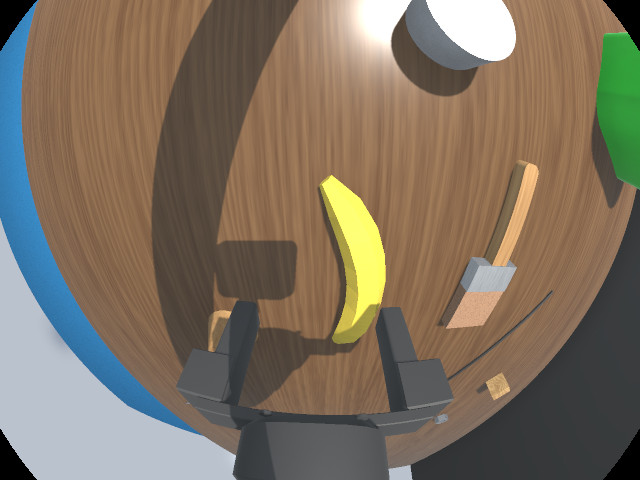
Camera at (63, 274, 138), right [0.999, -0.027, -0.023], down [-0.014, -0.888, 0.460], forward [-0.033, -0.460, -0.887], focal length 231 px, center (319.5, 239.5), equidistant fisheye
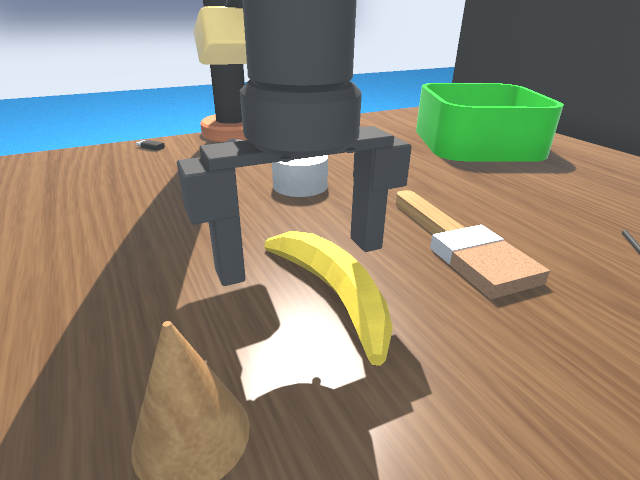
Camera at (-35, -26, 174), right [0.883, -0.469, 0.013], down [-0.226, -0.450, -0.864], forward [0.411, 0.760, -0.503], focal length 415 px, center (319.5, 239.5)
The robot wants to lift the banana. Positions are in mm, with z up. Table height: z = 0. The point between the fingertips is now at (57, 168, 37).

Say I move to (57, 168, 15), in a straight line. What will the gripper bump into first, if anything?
The banana

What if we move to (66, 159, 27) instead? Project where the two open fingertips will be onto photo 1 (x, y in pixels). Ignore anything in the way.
(276, 313) and (385, 316)

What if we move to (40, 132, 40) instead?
(245, 348) and (348, 355)
